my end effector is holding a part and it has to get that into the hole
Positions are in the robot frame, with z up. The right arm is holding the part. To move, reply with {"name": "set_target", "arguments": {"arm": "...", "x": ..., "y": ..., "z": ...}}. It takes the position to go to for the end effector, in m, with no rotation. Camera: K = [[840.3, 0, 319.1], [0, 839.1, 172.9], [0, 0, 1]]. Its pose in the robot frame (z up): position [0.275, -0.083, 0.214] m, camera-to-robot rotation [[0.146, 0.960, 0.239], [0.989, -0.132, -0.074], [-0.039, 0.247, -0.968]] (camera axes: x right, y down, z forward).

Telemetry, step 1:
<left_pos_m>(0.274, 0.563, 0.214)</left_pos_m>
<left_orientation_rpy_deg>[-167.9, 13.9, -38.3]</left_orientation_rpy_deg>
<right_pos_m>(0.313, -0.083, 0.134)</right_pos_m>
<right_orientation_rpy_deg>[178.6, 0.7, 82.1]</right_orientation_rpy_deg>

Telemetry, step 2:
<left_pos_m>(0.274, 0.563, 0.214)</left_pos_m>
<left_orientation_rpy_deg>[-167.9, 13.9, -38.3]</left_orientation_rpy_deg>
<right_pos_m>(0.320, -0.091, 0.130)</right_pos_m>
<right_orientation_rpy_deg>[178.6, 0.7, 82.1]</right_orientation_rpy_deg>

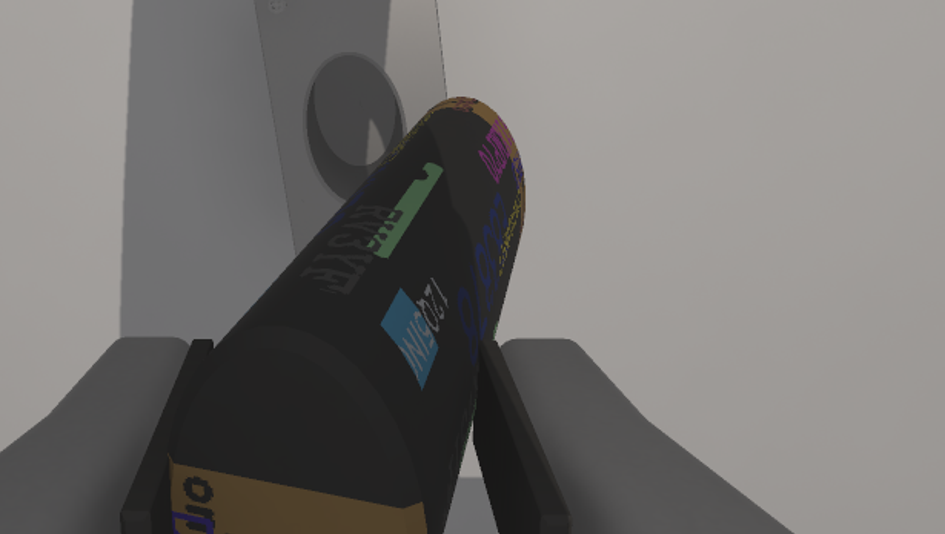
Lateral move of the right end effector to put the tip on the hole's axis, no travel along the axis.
{"name": "set_target", "arguments": {"arm": "right", "x": 0.320, "y": -0.109, "z": 0.130}}

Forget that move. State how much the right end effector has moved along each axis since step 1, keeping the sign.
(0.007, -0.008, -0.004)

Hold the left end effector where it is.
{"name": "set_target", "arguments": {"arm": "left", "x": 0.274, "y": 0.563, "z": 0.214}}
